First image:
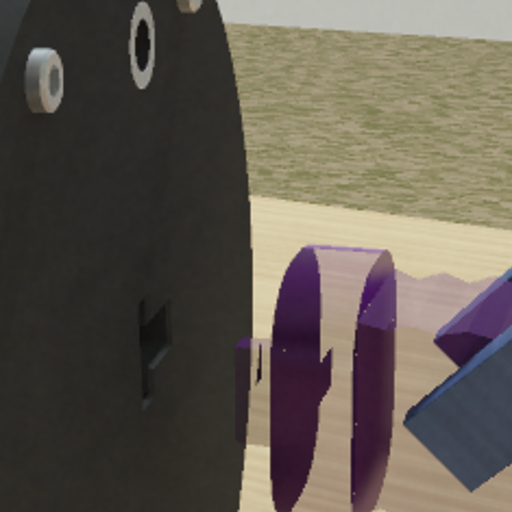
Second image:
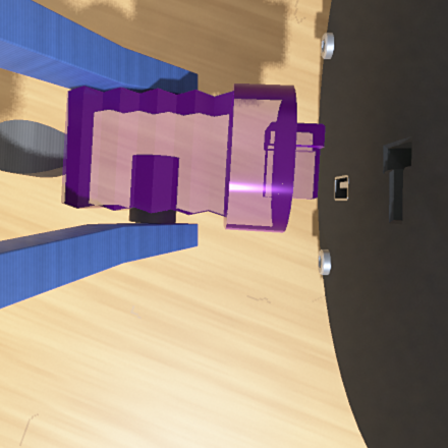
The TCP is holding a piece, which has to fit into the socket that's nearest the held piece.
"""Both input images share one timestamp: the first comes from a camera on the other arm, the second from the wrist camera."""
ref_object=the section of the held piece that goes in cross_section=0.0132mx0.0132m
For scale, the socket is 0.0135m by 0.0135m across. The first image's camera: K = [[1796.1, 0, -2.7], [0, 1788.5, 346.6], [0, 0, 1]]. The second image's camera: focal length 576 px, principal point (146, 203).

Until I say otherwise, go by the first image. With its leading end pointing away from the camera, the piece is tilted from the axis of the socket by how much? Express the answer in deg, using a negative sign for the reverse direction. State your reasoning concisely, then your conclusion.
If it were straight, the piece would be seen about 77° from end-on
It's seen about 75° from end-on
Its rear end leans 77 - 75 = 2° toward the camera, so its leading end points away from the camera
Final answer: 2
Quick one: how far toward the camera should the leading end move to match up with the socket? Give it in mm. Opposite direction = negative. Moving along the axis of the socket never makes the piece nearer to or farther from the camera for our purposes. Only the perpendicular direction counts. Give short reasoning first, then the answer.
The first image: leading end at (248, 376), socket at (156, 339)
The second image: leading end at (316, 164), socket at (396, 182)
Let g be the gap along the axis, d the offset away from the first image's camera, and s the offset downward in the first image
s ≈ 4.2 mm
In the first image it looks 12.1 mm out along the axis: 0.96 g + 0.28 d = 12.1
In the second image it looks -3.2 mm across the axis (down is positive): 0.94 d - 0.33 s = -3.2
Solving: g = 13.2 mm, d = -1.9 mm
Final answer: -1.9
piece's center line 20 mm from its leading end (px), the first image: (403, 392)
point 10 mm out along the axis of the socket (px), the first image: (229, 343)
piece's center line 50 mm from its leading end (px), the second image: (54, 151)
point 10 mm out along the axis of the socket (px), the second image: (338, 181)
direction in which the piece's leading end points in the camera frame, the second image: [0.99, 0.06, -0.11]
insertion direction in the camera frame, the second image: [1.00, 0.01, -0.09]
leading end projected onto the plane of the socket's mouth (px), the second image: (390, 164)
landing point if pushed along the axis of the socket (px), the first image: (150, 370)
